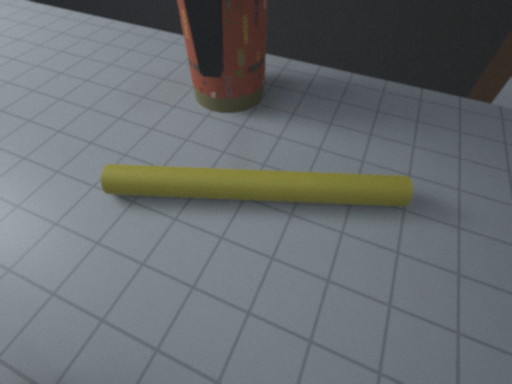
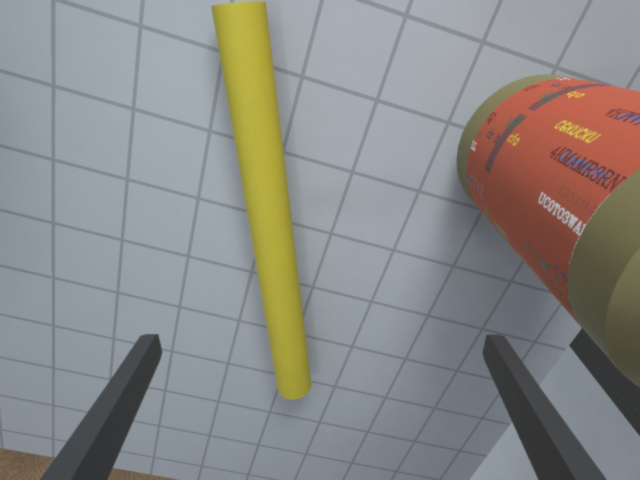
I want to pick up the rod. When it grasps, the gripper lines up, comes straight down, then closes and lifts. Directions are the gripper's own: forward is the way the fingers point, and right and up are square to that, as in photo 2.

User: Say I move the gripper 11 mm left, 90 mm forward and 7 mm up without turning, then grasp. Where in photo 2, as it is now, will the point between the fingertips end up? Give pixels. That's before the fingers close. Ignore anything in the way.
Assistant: (297, 199)

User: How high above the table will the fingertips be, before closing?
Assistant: 11 mm

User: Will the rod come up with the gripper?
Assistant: Yes.
